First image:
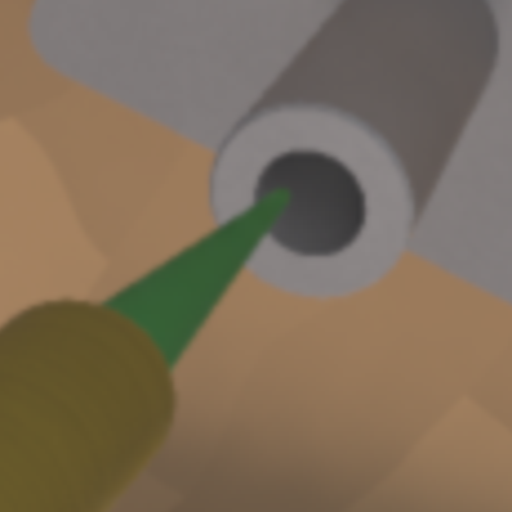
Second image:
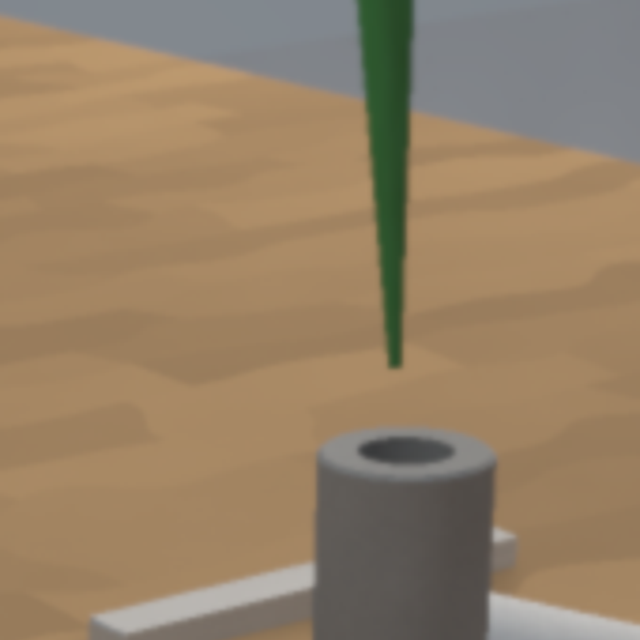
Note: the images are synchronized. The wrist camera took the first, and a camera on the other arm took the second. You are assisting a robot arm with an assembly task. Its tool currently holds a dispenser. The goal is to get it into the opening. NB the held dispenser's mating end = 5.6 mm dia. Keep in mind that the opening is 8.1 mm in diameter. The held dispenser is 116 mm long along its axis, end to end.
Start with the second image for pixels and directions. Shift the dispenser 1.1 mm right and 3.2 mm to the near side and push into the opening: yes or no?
No. That move goes the wrong way. Tilt the dispenser's rear end 3° right and 6° to the far side, pivoting on its tip. Shift the dispenser 1.1 mm right and 3.2 mm to the far side. Then push it straight in.
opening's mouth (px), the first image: [310, 204]
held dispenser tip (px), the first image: [282, 196]
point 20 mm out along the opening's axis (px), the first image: [239, 310]
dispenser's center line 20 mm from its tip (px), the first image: [205, 270]
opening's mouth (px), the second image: [406, 450]
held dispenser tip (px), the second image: [394, 366]
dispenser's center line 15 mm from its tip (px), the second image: [390, 193]
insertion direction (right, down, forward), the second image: [0.06, 0.93, 0.36]
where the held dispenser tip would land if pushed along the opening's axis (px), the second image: [391, 461]
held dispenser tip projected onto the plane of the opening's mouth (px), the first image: [309, 158]
